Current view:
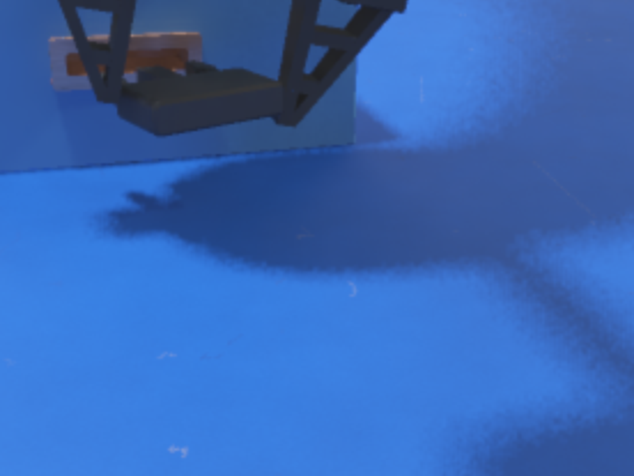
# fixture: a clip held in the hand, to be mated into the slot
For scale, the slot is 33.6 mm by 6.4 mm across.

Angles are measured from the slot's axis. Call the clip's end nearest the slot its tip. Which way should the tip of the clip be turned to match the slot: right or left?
Right
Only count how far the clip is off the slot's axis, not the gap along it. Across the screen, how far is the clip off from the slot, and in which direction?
3 mm to the right
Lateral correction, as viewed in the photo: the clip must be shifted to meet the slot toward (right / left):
Left
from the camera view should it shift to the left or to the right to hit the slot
to the left
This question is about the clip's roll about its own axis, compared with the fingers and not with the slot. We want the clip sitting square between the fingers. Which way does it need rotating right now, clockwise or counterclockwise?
It needs rotating clockwise, by 12°.
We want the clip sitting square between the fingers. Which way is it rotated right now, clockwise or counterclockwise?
Right now it's rotated counterclockwise, by 12°.
